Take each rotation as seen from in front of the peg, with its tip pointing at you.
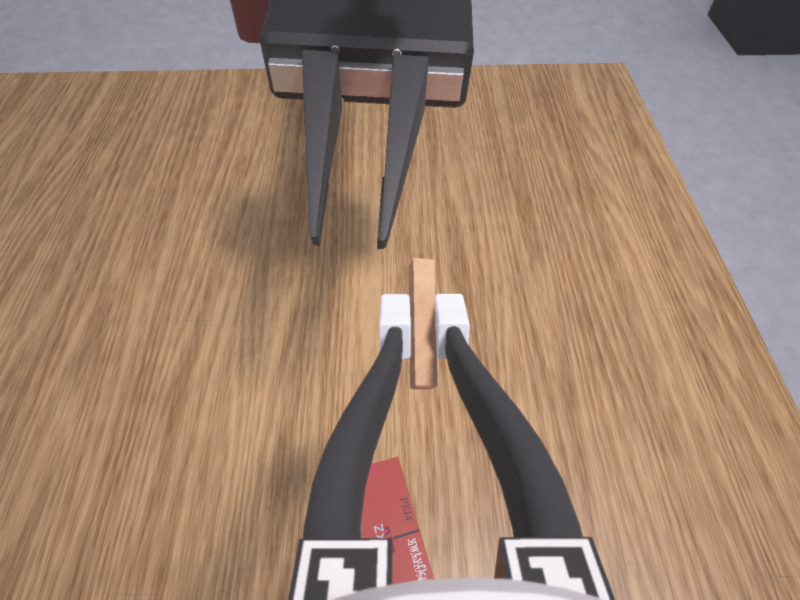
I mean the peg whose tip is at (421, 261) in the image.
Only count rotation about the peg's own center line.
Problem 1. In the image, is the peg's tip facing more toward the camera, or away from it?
Away

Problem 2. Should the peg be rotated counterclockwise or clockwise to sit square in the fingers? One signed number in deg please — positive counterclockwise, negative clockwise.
-13.0
